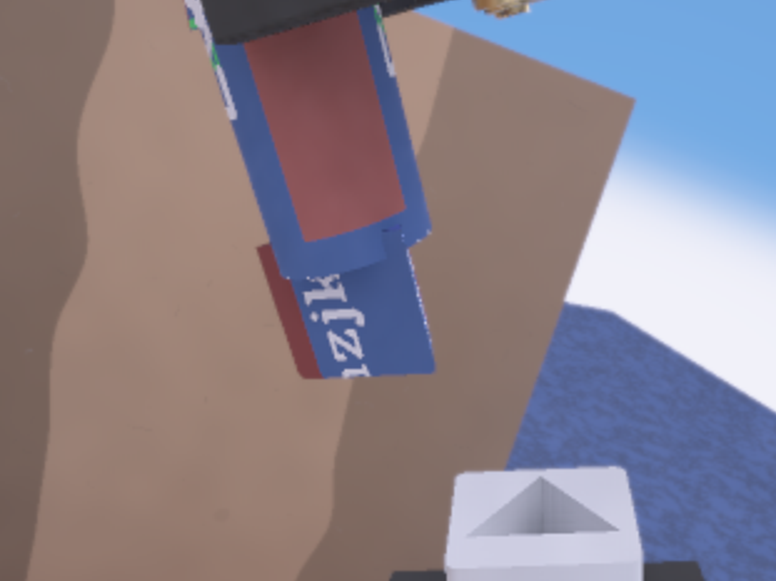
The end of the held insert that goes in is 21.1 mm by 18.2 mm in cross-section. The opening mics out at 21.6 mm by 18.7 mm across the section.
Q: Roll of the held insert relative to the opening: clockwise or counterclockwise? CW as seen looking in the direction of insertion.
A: Clockwise
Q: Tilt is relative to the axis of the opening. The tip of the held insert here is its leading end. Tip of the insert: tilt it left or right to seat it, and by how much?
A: Left by 9°
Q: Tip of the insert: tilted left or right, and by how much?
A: Right by 9°
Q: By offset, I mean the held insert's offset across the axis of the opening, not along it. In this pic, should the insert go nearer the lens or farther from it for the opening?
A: Nearer
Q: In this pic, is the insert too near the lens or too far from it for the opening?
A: Too far
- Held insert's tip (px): (388, 359)
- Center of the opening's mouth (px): (542, 513)
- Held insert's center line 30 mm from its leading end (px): (319, 114)
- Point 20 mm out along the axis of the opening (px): (537, 378)
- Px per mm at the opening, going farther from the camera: 3.2
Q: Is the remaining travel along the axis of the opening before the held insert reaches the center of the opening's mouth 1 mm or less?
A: No
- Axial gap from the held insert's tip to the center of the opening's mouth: 22.5 mm
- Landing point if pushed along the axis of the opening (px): (406, 509)
